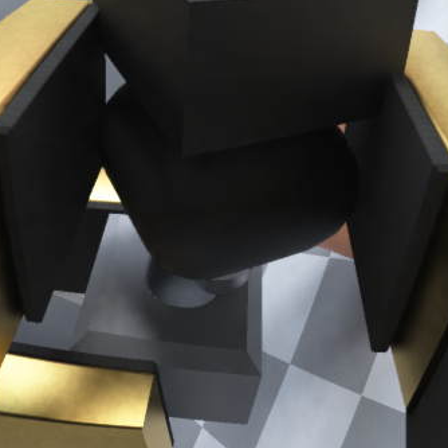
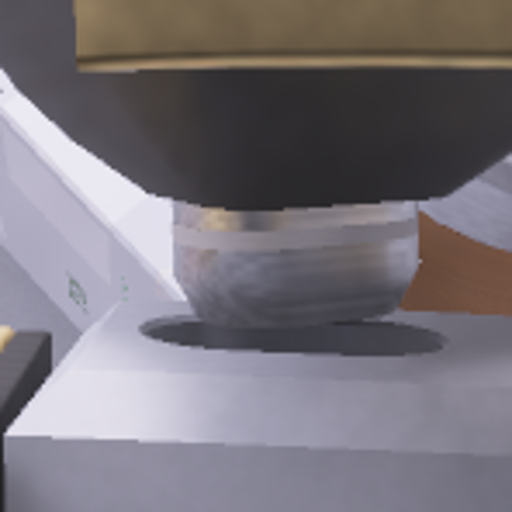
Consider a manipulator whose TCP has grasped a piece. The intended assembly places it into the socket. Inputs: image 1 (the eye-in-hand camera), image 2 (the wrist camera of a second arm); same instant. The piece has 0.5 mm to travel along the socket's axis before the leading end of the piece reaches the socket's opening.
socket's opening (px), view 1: (185, 267)
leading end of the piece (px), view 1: (212, 268)
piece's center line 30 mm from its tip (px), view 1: (229, 76)
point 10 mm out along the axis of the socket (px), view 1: (190, 215)
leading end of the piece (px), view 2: (297, 311)
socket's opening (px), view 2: (294, 333)
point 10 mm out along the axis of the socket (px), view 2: (304, 127)
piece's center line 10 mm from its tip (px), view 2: (296, 115)
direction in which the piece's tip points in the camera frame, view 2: [0.00, 0.95, 0.30]
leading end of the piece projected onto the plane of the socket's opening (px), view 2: (296, 320)
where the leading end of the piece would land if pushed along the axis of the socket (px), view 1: (212, 270)
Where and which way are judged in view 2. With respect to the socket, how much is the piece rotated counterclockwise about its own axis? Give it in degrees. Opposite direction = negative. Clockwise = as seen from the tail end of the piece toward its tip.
+28.9
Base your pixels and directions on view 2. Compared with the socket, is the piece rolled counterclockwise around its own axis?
yes
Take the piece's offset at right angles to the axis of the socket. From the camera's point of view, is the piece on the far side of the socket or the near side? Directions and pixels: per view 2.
The far side
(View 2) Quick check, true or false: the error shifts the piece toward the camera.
False
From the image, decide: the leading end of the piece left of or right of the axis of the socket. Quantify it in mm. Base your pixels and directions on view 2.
right, 0.1 mm
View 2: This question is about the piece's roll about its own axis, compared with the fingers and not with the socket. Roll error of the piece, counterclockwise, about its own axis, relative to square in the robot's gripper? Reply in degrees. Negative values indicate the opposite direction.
+28.9
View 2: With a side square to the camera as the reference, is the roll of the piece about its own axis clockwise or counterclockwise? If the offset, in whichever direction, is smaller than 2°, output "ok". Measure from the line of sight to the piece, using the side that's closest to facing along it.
counterclockwise
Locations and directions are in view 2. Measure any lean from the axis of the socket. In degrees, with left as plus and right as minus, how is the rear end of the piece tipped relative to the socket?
+3.1°
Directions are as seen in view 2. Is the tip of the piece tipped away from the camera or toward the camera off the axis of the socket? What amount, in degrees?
away, 2.2°
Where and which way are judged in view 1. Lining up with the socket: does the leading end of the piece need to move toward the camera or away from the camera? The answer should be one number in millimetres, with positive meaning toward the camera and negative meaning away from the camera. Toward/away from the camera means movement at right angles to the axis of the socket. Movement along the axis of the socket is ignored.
-0.1
